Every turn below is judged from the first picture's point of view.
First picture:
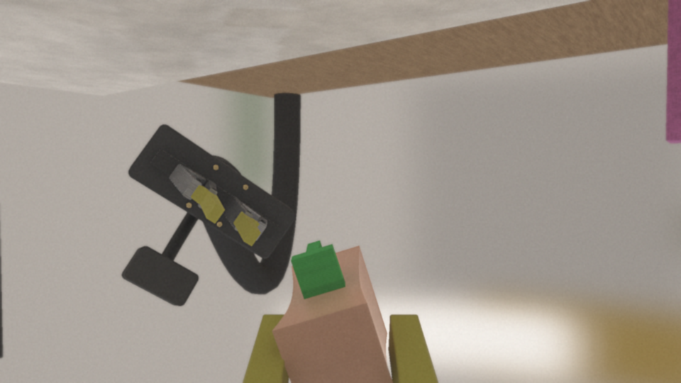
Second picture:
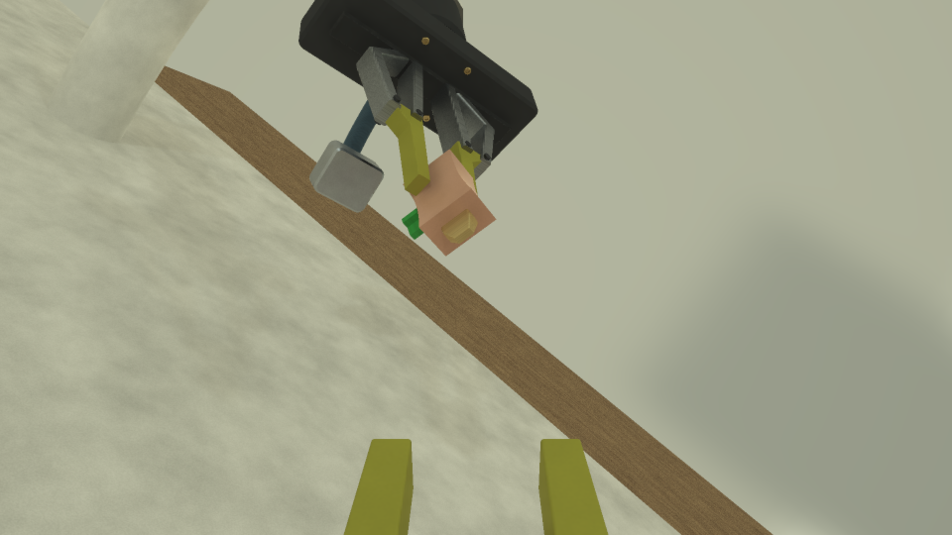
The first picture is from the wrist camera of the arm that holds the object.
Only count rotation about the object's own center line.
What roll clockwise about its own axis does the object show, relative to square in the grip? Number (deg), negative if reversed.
-17.6
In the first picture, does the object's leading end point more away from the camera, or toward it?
Away
